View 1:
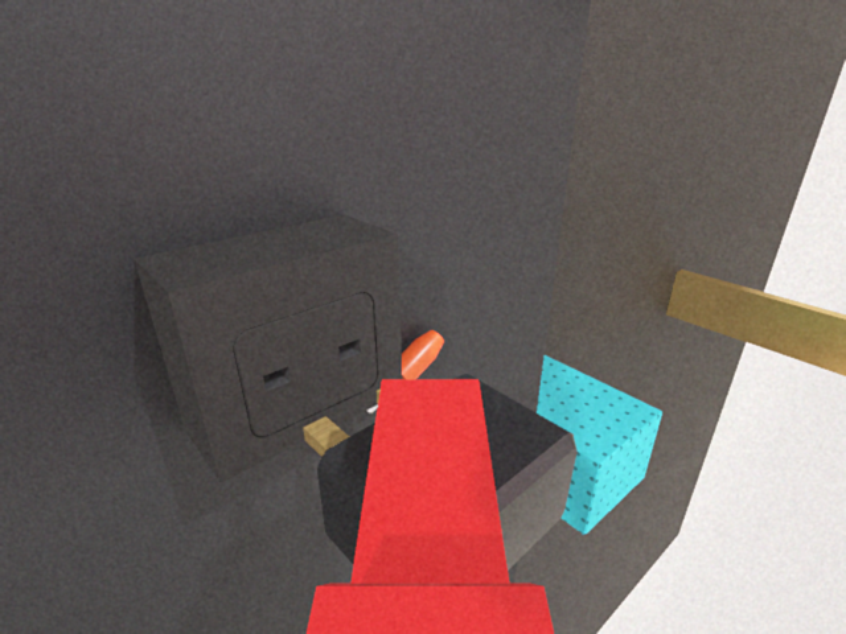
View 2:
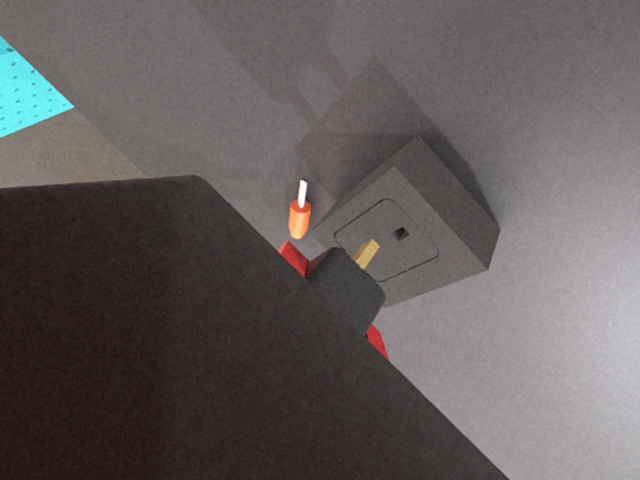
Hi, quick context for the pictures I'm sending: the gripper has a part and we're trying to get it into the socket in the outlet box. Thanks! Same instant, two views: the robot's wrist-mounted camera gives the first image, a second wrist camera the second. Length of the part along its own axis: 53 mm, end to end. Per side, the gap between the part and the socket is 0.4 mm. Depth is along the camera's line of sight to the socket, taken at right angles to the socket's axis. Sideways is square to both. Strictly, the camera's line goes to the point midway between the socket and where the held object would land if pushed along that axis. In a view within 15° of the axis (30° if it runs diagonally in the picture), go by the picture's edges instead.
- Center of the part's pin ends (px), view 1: [351, 408]
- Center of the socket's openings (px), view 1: [315, 363]
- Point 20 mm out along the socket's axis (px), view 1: [357, 396]
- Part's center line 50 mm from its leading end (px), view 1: [501, 527]
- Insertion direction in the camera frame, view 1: [-0.66, -0.36, 0.66]
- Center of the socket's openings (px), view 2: [382, 244]
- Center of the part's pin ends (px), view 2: [354, 254]
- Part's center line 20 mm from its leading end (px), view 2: [329, 287]
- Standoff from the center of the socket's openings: 14 mm
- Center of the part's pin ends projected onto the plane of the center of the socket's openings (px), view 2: [369, 233]
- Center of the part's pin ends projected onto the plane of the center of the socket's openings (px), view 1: [322, 384]
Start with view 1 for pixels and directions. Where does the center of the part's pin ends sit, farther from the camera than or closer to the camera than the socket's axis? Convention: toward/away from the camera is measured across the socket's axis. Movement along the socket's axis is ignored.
Farther
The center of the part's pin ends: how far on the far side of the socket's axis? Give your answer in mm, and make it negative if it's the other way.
7
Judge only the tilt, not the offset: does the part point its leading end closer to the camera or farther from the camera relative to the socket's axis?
Closer
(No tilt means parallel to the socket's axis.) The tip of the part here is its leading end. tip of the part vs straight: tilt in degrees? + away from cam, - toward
-2.1°
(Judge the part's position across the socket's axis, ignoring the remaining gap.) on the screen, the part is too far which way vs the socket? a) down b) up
a
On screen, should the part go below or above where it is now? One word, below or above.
above
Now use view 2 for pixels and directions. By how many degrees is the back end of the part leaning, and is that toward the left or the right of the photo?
1.8°, toward the left.
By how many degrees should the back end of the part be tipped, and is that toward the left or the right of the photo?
1.8°, toward the right.
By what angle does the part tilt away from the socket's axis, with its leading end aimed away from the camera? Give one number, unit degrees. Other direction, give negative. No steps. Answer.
-1.5
